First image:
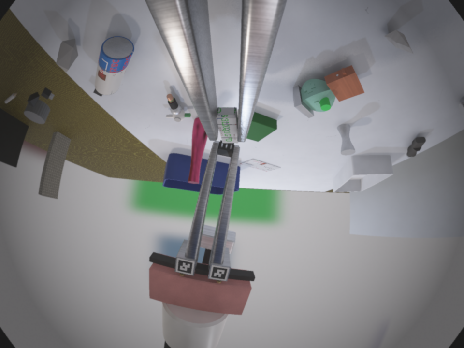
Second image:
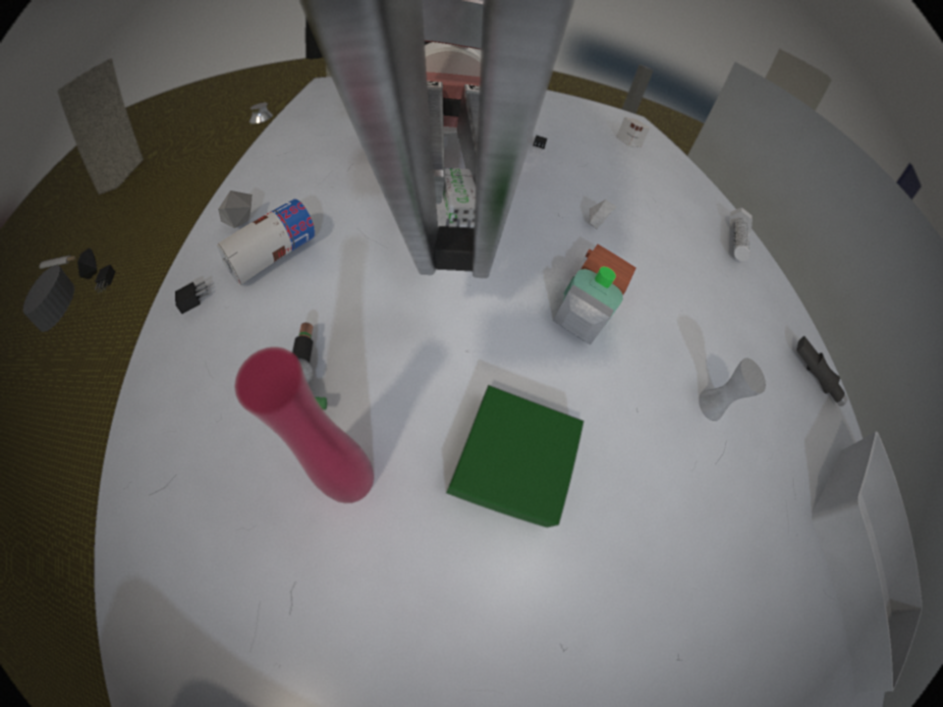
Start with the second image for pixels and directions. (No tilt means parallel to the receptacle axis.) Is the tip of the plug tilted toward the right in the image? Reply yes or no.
yes
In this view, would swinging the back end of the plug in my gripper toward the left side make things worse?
Yes
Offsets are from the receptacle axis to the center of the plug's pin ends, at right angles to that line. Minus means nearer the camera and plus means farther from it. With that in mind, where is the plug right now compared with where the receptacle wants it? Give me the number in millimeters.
-1.2 mm
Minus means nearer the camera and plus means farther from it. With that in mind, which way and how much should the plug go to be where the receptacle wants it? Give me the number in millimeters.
+1.2 mm
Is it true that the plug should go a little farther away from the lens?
Yes
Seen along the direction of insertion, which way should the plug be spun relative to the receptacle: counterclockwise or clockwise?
It should be spun clockwise.
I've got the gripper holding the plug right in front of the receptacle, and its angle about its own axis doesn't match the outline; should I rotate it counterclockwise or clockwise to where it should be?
Rotate it 6° clockwise.
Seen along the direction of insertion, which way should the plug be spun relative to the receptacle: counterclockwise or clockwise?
It should be spun clockwise.
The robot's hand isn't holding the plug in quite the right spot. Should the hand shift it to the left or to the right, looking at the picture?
It should shift it to the right.
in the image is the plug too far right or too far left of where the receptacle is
too far left
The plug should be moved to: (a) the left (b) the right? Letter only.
b
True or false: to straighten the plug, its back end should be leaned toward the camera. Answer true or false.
false
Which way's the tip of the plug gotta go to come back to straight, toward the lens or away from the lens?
Toward
